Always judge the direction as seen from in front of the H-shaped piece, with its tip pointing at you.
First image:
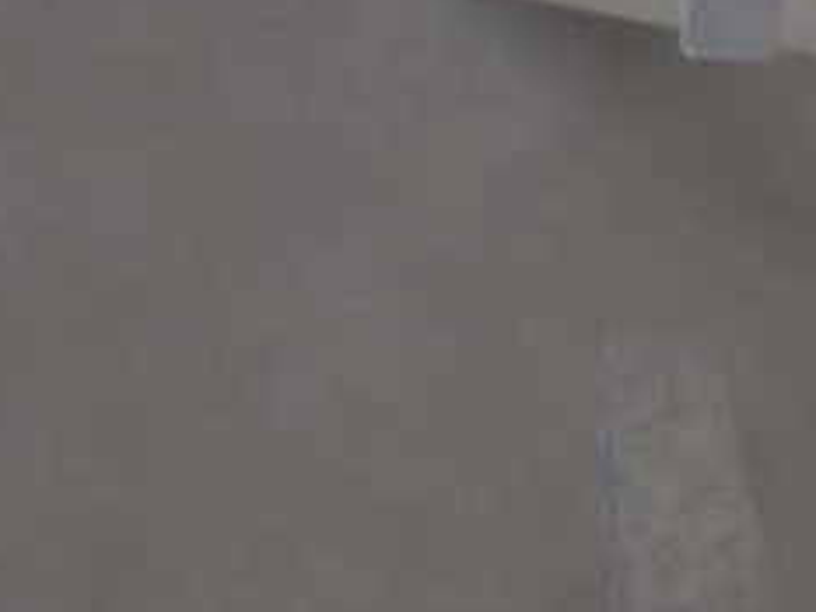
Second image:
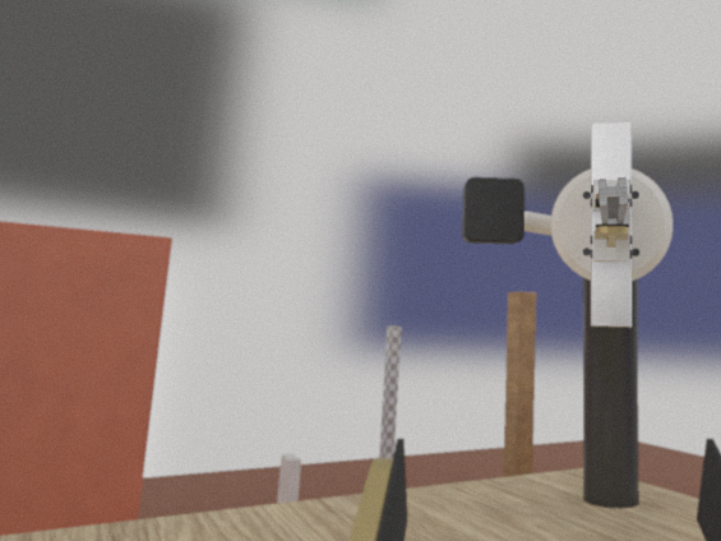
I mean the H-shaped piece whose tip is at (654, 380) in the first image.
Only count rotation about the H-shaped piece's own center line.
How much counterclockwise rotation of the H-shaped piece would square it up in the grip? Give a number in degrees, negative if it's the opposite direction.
-4
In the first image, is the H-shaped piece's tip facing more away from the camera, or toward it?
Away
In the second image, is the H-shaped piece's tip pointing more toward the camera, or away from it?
Toward
